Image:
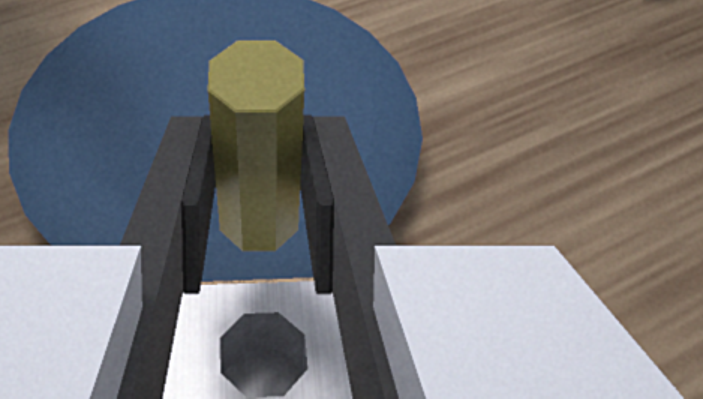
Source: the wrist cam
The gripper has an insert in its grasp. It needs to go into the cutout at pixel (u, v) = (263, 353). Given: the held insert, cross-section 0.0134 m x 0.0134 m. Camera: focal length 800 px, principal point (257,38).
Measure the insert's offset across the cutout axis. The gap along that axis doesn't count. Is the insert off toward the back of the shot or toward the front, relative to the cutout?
Toward the back

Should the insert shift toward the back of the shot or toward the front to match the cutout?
Toward the front

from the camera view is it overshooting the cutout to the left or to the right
to the left

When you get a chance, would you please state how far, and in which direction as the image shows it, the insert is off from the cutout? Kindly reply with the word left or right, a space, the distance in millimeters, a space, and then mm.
left 1 mm

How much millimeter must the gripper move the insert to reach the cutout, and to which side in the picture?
1 mm to the right

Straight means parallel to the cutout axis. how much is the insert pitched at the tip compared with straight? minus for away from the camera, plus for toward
-2°

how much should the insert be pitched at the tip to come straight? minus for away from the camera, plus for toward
+2°
